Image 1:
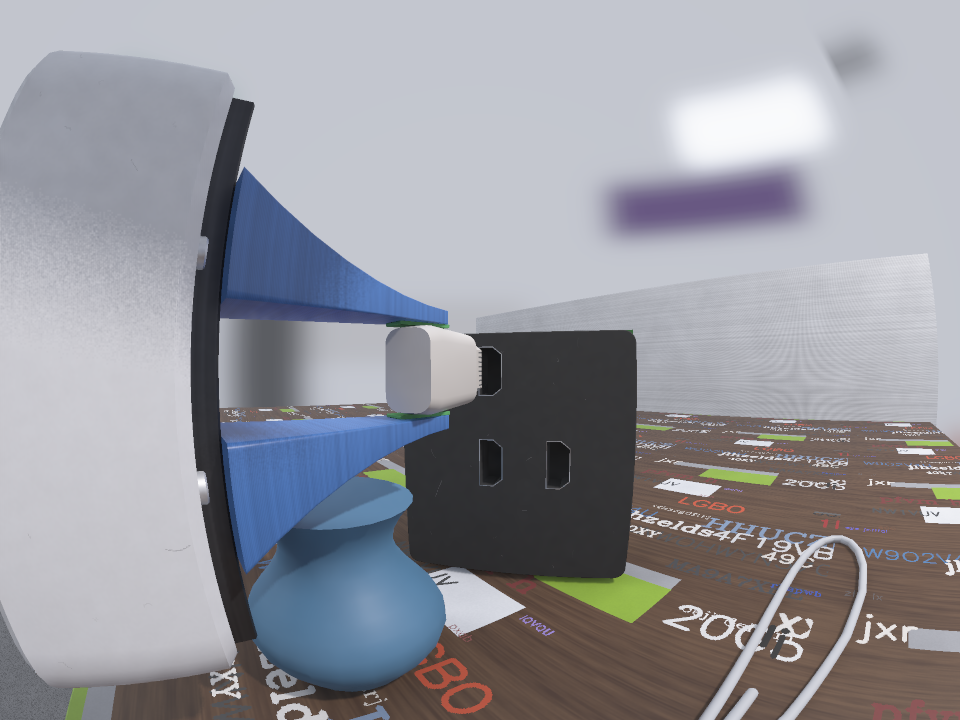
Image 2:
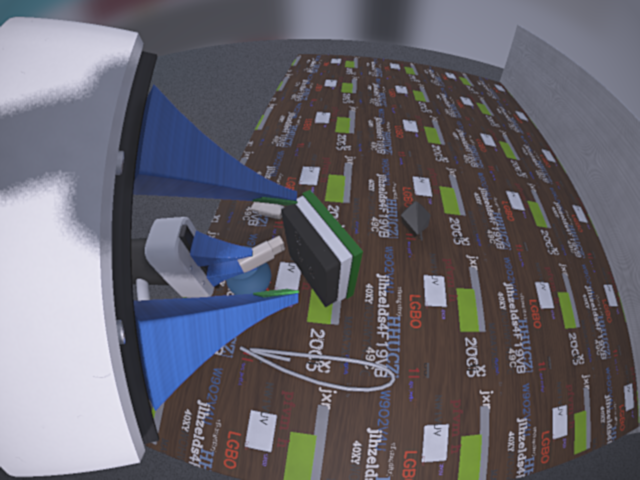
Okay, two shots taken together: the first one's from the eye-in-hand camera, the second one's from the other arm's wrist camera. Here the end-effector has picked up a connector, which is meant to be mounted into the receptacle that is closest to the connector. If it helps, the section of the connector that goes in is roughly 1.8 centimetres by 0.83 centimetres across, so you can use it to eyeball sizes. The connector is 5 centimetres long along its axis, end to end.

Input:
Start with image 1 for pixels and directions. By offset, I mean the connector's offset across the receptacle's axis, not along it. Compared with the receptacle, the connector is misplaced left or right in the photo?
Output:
Left
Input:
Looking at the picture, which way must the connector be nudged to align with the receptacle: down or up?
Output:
Down
